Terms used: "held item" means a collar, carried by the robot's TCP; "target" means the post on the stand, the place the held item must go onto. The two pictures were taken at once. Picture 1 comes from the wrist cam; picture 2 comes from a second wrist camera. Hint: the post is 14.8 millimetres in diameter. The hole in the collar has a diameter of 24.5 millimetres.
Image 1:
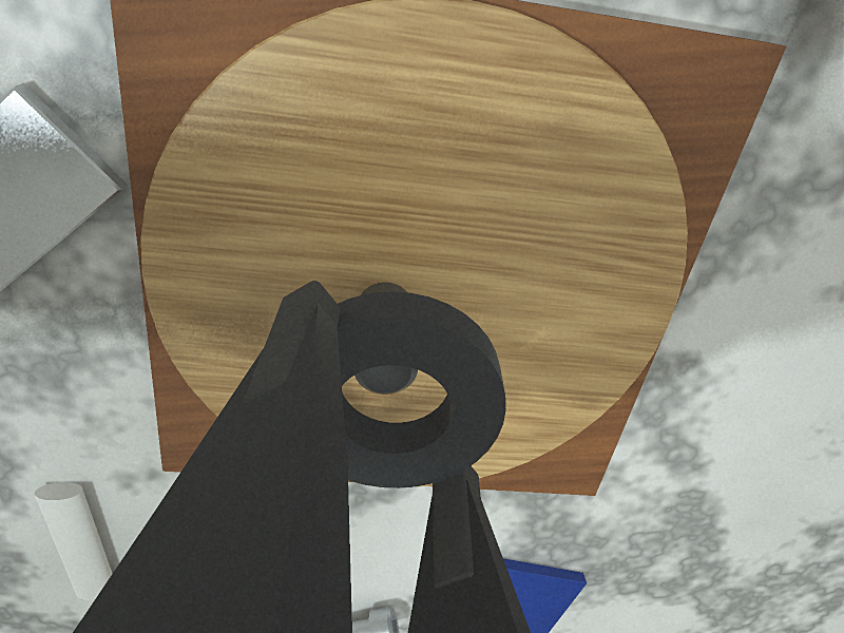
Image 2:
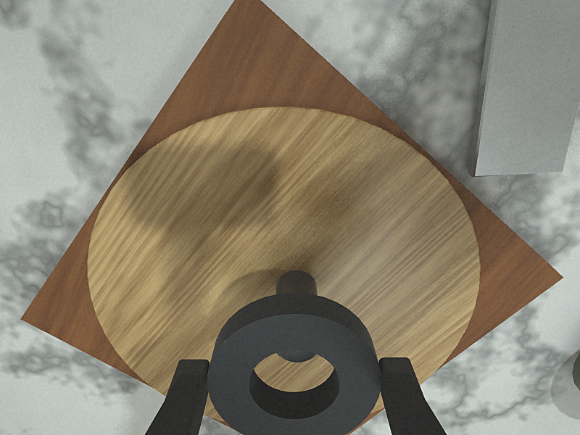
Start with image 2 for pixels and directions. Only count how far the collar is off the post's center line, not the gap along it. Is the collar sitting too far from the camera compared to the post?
Yes
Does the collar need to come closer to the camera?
Yes.
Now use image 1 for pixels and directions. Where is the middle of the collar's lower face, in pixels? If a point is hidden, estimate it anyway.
(394, 381)
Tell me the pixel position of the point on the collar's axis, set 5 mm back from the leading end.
(393, 396)
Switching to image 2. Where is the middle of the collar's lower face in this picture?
(293, 360)
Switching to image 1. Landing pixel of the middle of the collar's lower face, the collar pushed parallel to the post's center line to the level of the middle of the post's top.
(394, 373)
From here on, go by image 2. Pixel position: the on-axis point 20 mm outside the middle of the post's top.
(298, 407)
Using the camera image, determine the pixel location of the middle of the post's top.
(297, 348)
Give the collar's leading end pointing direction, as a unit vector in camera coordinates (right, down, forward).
[0.00, -0.38, 0.92]
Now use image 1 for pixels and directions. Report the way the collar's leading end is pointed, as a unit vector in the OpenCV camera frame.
[0.00, -0.55, 0.84]
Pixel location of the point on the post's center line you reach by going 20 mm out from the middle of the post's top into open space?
(386, 434)
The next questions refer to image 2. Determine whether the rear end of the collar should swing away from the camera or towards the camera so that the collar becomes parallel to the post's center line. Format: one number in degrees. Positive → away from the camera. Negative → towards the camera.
4
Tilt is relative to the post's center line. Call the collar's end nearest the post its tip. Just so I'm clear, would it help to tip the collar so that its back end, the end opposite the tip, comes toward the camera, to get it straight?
No
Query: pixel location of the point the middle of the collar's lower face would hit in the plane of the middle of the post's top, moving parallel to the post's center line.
(293, 352)
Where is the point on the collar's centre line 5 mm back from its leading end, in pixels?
(294, 373)
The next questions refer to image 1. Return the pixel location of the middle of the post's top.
(385, 373)
